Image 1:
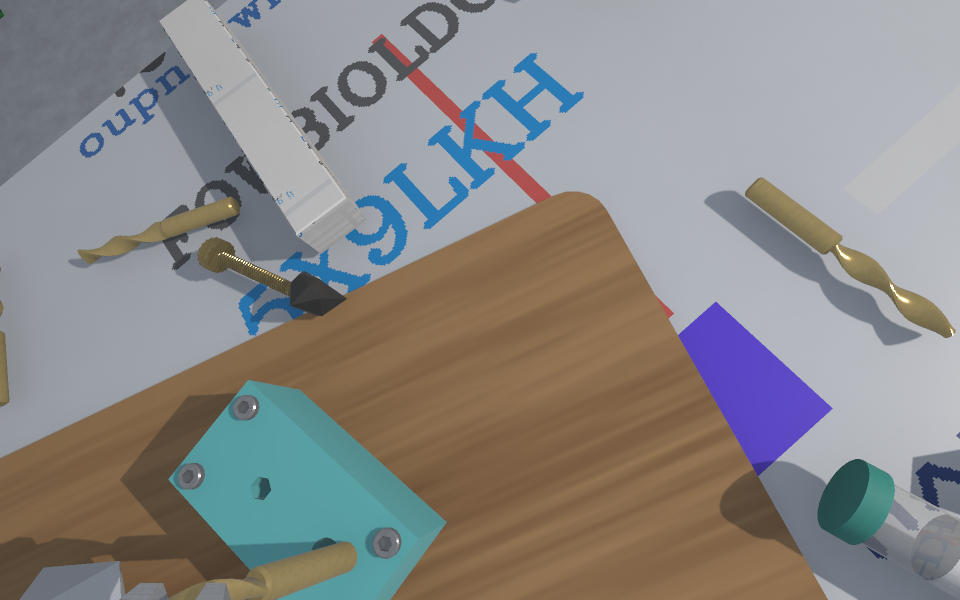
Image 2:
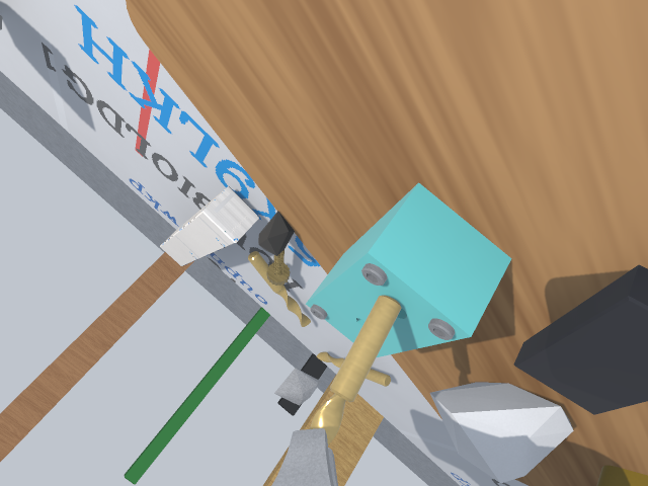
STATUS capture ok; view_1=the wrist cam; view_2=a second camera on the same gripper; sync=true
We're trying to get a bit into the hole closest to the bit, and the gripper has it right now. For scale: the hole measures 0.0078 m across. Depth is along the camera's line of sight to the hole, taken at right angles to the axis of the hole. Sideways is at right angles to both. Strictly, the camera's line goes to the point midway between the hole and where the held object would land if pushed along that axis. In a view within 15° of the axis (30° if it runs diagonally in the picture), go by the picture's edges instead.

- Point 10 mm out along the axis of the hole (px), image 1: (304,563)
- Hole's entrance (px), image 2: (395,309)
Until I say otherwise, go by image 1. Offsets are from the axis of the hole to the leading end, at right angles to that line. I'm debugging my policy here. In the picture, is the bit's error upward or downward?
Downward
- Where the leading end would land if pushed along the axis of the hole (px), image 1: (348,555)
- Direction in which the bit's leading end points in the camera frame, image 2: [0.50, -0.82, 0.28]
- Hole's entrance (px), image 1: (325,554)
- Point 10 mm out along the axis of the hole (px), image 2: (377,337)
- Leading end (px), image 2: (391,300)
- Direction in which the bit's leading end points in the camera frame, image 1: [0.38, 0.24, 0.90]
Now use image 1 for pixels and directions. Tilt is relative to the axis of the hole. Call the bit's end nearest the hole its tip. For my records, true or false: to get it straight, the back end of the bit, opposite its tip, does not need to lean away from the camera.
True
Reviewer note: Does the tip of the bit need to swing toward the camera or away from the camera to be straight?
The tip needs to swing 10.9° away from the camera.
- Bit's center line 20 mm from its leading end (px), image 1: (288,575)
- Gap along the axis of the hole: 0.7 mm
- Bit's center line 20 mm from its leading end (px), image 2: (356,365)
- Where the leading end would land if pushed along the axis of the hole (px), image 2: (392,298)
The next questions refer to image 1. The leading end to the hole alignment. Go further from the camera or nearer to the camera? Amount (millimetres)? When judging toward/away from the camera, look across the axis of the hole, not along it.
Further, 5.6 mm
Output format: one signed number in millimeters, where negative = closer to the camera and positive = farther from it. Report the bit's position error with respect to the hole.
-5.6
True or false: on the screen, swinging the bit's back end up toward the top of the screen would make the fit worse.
True
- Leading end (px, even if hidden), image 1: (346,556)
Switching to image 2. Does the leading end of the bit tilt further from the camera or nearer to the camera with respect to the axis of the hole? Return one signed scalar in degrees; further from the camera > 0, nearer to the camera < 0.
-10.7
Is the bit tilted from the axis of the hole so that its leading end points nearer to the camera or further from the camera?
Nearer
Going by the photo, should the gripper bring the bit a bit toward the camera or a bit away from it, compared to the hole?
A bit away from the camera, 5.6 mm.
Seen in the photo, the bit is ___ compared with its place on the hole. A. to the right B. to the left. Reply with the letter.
B
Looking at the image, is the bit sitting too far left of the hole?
Yes
